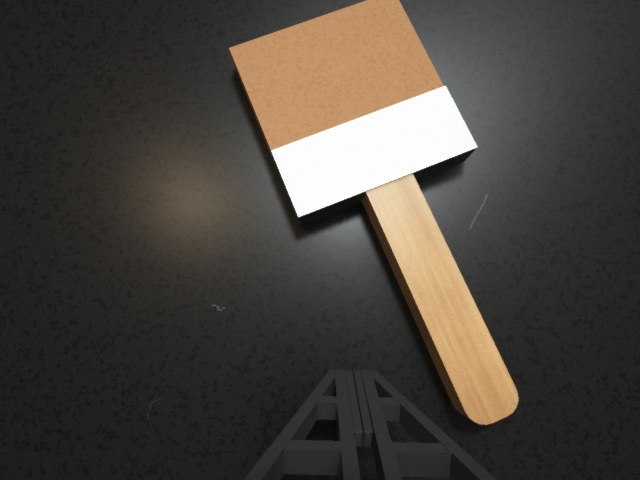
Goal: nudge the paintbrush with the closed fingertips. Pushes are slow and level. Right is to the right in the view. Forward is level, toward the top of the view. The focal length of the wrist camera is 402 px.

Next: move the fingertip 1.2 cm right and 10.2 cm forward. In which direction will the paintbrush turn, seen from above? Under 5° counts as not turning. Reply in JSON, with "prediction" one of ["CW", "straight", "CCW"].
{"prediction": "straight"}

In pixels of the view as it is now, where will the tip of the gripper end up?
(379, 95)

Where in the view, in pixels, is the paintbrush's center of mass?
(373, 159)

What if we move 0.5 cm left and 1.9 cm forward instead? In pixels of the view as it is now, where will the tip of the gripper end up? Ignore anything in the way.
(337, 316)

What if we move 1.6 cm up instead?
(357, 383)
